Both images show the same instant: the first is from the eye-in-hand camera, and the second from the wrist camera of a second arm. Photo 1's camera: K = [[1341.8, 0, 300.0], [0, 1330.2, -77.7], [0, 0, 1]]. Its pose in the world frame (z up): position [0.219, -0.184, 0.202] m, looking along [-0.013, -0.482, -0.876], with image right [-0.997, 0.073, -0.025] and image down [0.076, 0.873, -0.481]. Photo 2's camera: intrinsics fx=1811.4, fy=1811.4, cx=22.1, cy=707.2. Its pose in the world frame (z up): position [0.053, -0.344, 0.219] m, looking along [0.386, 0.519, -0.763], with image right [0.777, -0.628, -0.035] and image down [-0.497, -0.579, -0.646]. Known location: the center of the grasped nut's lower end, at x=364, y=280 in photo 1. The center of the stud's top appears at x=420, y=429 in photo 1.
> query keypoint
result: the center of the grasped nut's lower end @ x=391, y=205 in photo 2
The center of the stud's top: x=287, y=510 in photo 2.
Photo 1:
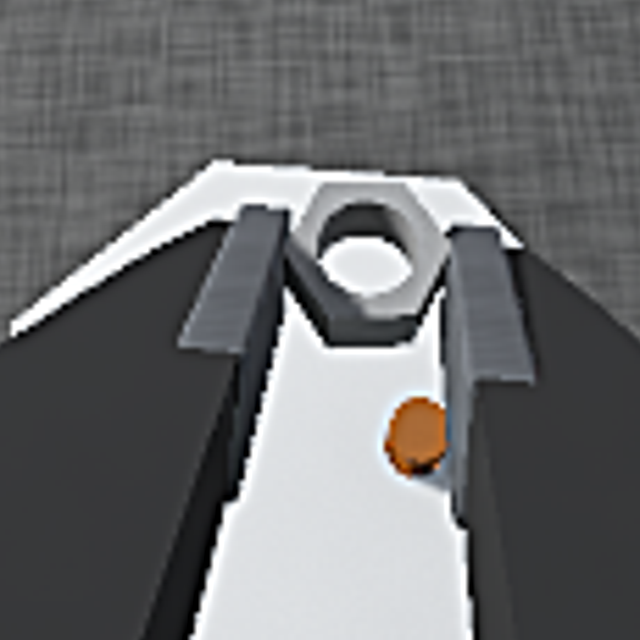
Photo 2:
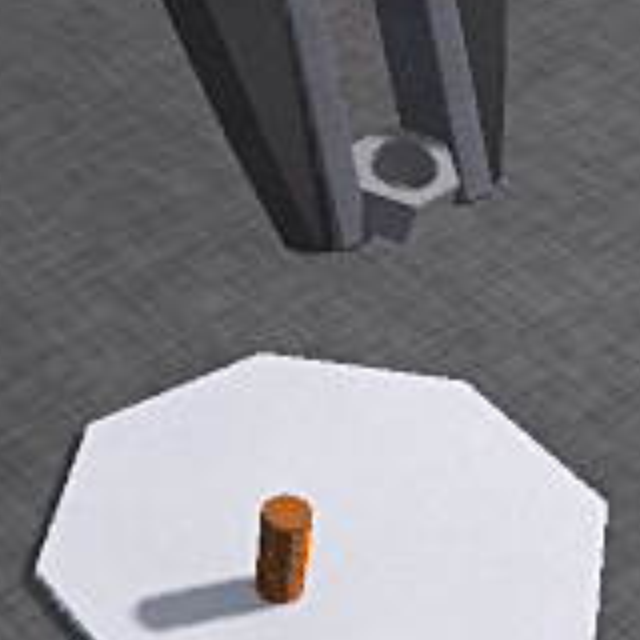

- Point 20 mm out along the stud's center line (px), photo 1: x=430, y=402
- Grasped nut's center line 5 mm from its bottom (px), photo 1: x=366, y=256
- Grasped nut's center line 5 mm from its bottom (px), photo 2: x=400, y=176
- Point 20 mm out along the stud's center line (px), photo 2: x=297, y=410
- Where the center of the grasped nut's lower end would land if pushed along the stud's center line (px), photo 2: x=348, y=509
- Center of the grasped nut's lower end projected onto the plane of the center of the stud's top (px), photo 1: x=357, y=385

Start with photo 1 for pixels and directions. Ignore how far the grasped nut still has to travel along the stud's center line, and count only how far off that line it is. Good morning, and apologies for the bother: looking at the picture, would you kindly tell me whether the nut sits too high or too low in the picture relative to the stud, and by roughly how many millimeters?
Too high, by 5 mm

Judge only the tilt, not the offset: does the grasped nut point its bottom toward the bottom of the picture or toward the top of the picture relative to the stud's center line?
Down

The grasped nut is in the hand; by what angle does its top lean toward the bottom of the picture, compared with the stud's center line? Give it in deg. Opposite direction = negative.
-11

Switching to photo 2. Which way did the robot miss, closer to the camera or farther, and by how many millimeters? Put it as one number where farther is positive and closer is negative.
+2 mm

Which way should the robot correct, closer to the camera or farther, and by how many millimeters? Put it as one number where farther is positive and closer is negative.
-2 mm
